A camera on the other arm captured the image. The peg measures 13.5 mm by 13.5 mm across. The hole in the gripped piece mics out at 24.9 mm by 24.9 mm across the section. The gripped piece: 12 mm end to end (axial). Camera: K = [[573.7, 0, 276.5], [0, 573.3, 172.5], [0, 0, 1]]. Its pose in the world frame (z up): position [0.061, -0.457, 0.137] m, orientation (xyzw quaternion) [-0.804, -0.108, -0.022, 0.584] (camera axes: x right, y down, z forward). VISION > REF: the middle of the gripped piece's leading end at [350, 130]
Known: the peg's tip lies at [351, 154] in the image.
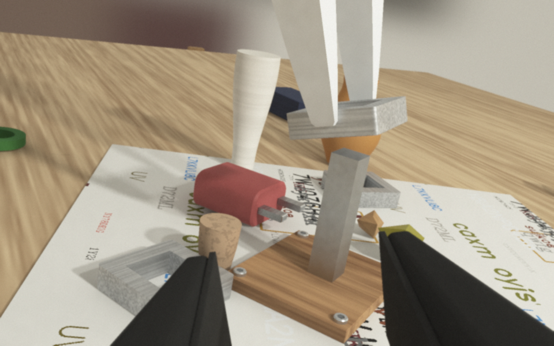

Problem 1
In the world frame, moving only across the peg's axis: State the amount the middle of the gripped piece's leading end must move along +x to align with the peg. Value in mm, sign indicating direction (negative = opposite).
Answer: +2.6

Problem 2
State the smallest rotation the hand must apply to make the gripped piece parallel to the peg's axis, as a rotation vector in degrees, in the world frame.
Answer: [6, 17, 0]

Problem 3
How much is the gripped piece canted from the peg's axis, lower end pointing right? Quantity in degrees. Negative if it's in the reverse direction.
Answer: +18

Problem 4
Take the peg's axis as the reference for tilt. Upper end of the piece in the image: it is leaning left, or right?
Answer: left

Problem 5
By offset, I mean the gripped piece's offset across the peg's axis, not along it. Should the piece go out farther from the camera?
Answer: No

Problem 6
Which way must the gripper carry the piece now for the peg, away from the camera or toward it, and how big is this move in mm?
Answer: Toward the camera, 3.2 mm.

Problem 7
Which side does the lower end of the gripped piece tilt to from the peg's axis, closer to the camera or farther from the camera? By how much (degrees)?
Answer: 6° closer

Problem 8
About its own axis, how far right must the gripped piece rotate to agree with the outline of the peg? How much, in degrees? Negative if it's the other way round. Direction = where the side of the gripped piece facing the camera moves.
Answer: -2

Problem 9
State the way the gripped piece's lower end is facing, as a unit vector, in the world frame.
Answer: [0.30, -0.10, -0.95]

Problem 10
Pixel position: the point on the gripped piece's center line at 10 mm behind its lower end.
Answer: [347, 108]

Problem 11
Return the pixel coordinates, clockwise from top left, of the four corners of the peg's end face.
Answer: [331, 152], [343, 147], [370, 155], [358, 160]

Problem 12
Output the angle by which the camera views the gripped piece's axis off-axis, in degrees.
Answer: 83

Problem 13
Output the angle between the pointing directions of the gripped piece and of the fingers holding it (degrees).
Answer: 0

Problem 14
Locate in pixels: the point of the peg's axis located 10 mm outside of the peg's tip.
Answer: [355, 133]

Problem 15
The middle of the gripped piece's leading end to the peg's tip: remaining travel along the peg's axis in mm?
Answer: 10.0 mm

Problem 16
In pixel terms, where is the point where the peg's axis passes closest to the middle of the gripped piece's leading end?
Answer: [355, 133]

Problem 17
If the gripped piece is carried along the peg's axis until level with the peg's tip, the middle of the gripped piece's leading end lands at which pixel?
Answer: [345, 151]
